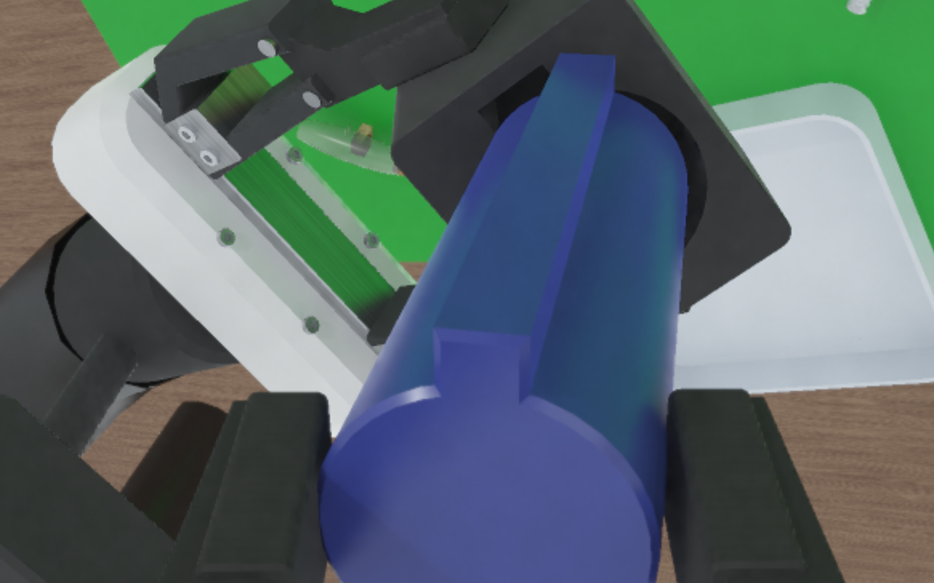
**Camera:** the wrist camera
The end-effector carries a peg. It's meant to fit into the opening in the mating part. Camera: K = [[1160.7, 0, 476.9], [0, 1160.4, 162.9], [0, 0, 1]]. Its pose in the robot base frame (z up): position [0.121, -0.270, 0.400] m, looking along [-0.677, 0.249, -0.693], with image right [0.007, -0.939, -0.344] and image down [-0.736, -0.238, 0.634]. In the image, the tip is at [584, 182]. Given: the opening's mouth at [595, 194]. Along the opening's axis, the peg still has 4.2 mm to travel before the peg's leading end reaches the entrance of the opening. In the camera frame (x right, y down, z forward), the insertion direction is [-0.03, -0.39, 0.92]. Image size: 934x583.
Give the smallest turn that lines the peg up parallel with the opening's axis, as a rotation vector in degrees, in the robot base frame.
[12, 0, -5]
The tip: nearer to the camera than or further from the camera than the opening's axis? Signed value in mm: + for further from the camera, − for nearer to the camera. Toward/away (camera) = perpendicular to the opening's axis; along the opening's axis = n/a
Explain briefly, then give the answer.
Tip at [584, 182], opening at [595, 194]
Gap along the axis ≈ 4.2 mm
Pushed straight in, it lands at [582, 173]
Its miss has a component of 24.4 px nearer to the camera
Scale that way ≈ 4.74 px/mm
Offset = 24.4 / 4.74 = 5.1 mm
Answer: -5.1
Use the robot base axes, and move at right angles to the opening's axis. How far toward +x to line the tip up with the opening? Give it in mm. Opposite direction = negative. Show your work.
Move to the right ≈ 1.3 mm, along [0.27, -0.85, -0.45]
Move further from the camera ≈ 5.1 mm, along [-0.90, -0.39, 0.19]
x: 1.3 × 0.27 + 5.1 × -0.9 = -4.2 mm
Answer: -4.2
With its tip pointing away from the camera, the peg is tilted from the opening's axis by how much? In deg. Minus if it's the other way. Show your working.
Tip at [584, 182]
50 mm back along its center line: [547, 311]
If it were straight, that would be at [624, 321]
The difference has a component of 25.4 px nearer to the camera
At about 5.87 px/mm, that's 25.4 / 5.87 = 4.3 mm
Its tail end leans asin(4.3 / 50) = 5° that way, so its tip points further from the camera
Answer: 5
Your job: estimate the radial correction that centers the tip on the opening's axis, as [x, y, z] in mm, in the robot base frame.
[-4.3, -3.1, 0.4]
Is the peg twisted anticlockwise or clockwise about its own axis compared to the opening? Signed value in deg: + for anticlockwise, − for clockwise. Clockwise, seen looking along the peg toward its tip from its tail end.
-37
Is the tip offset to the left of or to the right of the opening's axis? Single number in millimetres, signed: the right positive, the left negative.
-1.3
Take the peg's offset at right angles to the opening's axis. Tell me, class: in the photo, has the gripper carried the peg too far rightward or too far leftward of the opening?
It has carried it too far leftward.
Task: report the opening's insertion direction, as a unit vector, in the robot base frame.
[-0.33, 0.35, -0.88]
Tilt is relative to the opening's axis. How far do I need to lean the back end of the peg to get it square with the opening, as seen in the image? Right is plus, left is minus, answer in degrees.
12°
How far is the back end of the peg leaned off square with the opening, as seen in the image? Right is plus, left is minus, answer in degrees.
-12°
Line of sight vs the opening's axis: 26°
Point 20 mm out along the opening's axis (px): [609, 242]
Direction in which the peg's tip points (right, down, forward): [0.19, -0.37, 0.91]
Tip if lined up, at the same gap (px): [598, 204]
